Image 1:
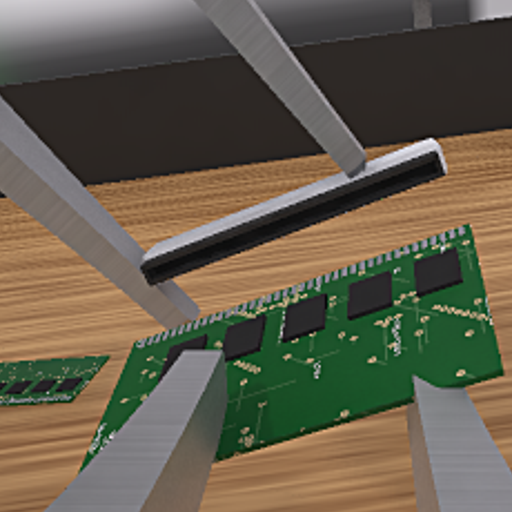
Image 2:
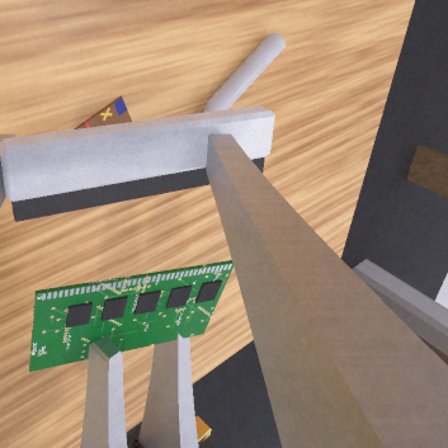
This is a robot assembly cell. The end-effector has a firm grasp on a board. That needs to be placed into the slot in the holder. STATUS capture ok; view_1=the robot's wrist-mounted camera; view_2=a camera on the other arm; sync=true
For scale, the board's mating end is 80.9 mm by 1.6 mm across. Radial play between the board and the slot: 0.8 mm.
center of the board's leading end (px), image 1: (294, 288)
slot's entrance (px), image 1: (288, 222)
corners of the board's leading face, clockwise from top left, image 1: (141, 339), (461, 225), (463, 232), (145, 344)
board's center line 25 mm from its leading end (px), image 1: (283, 354)
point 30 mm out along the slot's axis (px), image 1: (276, 248)
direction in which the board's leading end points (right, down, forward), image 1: [0.02, -0.60, 0.80]
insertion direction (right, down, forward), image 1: [0.01, -0.38, 0.92]
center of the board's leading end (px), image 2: (143, 275)
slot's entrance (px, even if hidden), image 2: (147, 192)
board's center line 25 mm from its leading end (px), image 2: (132, 315)
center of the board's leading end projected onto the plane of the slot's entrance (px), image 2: (144, 180)
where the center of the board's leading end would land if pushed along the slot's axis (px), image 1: (306, 246)
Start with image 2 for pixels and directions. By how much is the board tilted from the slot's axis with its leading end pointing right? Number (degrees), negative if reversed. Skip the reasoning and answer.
+10
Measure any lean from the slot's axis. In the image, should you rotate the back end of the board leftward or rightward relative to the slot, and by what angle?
Rightward, 10°
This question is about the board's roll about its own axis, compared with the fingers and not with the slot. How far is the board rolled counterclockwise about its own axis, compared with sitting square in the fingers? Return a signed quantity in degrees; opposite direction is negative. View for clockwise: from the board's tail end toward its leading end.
+22
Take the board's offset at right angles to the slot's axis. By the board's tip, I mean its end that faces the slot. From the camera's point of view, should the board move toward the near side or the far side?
Toward the near side.
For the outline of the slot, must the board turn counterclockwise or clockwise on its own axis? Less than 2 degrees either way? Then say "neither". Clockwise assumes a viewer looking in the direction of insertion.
neither
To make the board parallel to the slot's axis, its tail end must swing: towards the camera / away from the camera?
towards
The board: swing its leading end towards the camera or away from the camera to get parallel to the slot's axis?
away
